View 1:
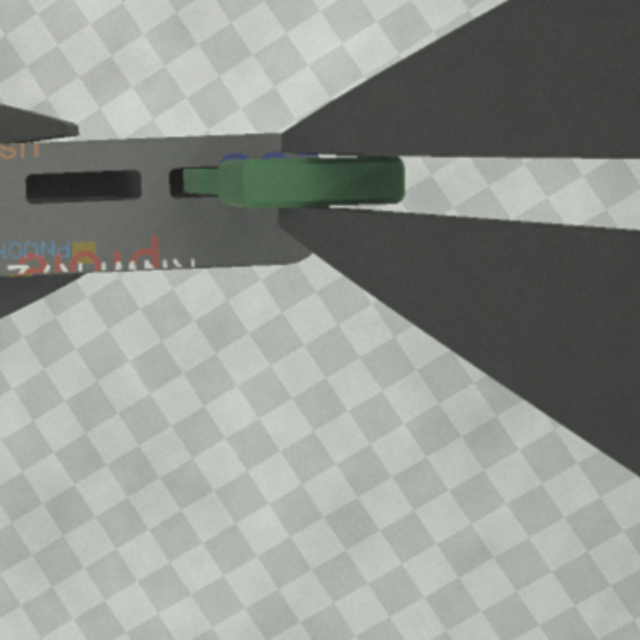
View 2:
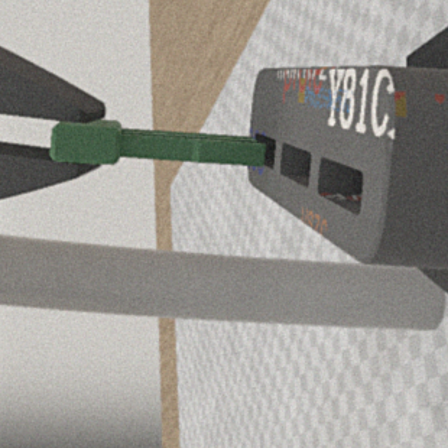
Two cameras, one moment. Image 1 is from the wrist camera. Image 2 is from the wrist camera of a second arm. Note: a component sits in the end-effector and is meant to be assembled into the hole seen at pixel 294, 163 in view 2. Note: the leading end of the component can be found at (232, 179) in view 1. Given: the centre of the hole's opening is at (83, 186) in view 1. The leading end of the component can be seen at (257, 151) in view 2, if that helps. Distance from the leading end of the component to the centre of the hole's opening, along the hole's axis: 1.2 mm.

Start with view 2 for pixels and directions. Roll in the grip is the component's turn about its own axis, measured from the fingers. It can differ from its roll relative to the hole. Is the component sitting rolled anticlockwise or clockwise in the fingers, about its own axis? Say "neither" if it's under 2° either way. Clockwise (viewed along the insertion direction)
Anticlockwise
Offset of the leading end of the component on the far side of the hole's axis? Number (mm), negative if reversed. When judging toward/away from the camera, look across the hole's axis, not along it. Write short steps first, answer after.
Tip at (257, 151), hole at (294, 163)
Gap along the axis ≈ 1.2 mm
Pushed straight in, it lands at (263, 151)
Its miss has a component of 32.0 px further from the camera
Scale that way ≈ 1.09 px/mm
Offset = 32.0 / 1.09 = 29.4 mm
So: 29.4
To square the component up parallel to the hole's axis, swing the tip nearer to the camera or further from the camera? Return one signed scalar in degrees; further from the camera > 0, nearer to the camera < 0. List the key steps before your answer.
If it were straight, the component would be seen about 79° from end-on
It's seen about 81° from end-on
Its tail end leans 81 - 79 = 2° further from the camera, so its tip points nearer to the camera
So: 2
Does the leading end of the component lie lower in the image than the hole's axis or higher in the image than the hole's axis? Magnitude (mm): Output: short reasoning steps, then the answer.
Tip at (257, 151), hole at (294, 163)
Gap along the axis ≈ 1.2 mm
Pushed straight in, it lands at (263, 151)
Its miss has a component of 10.3 px toward the top of the picture
Scale that way ≈ 5.1 px/mm
Offset = 10.3 / 5.1 = 2.0 mm
So: Higher, 2.0 mm
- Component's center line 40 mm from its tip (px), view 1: (318, 181)
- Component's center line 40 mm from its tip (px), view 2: (69, 138)
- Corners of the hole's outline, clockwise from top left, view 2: (282, 141), (312, 152), (308, 189), (279, 173)
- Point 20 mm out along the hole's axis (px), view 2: (183, 156)
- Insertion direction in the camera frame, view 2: [1.00, 0.07, 0.00]
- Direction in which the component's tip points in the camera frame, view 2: [1.00, 0.07, -0.04]
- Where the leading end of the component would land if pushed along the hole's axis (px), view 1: (230, 179)
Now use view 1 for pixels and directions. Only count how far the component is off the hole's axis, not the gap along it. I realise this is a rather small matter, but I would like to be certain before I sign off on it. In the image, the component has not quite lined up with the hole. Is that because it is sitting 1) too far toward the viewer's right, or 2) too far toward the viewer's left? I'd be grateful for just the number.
1
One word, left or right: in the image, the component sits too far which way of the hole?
right
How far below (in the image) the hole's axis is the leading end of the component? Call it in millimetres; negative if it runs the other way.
-1.6
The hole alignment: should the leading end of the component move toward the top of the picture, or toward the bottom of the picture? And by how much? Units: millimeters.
Down, 1.6 mm
